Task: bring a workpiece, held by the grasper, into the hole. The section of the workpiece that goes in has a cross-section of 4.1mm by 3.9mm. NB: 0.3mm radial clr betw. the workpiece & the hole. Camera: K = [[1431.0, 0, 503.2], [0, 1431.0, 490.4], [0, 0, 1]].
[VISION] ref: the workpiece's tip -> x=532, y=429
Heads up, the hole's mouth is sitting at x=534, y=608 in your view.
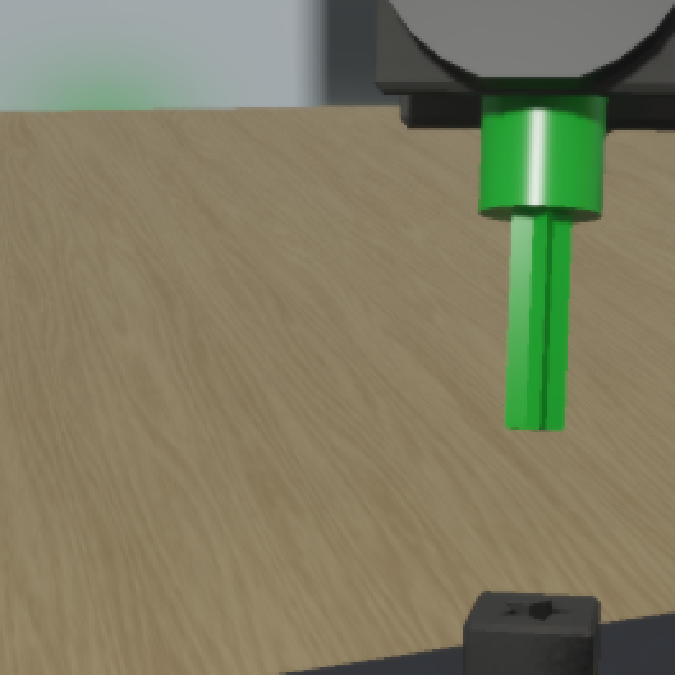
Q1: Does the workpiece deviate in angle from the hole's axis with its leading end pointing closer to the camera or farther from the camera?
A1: Closer

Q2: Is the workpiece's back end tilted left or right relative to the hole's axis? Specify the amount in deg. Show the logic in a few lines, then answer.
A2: Leading end at x=532, y=429
20 mm back along its center line: x=543, y=131
If it were straight, that would be at x=539, y=122
The difference has a component of 3.7 px right
At about 15.24 px/mm, that's 3.7 / 15.24 = 0.2 mm
Its back end leans asin(0.2 / 20) = 1° that way, so its leading end points left
=> 1° right

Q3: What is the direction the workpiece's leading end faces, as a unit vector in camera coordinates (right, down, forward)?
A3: [-0.04, 1.00, 0.02]

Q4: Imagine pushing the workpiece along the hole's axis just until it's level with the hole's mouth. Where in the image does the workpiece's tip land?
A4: x=528, y=605
